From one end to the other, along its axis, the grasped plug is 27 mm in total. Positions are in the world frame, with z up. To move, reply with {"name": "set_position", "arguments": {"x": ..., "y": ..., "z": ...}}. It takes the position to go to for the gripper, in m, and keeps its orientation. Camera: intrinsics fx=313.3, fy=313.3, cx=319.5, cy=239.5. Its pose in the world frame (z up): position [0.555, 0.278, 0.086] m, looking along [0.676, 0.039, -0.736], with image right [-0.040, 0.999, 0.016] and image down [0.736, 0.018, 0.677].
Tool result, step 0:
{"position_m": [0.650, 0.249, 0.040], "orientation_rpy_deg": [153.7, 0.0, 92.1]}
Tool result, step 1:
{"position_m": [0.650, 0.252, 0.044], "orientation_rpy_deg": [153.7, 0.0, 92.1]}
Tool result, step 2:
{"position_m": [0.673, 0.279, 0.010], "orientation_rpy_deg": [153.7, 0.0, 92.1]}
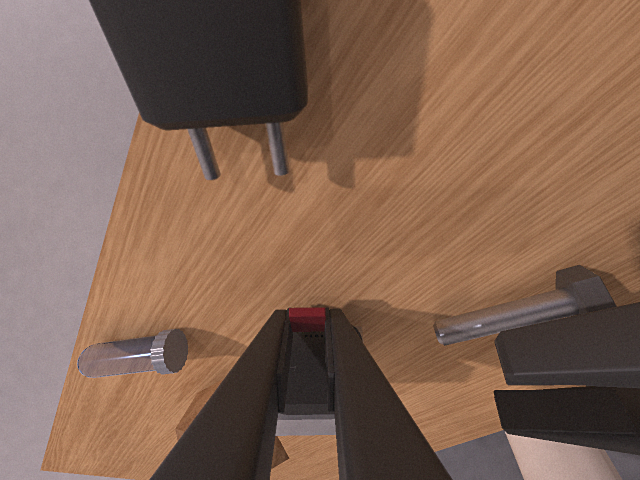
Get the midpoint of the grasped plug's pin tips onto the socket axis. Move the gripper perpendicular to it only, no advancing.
{"name": "set_position", "arguments": {"x": 0.673, "y": 0.283, "z": 0.010}}
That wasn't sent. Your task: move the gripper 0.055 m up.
{"name": "set_position", "arguments": {"x": 0.673, "y": 0.279, "z": 0.065}}
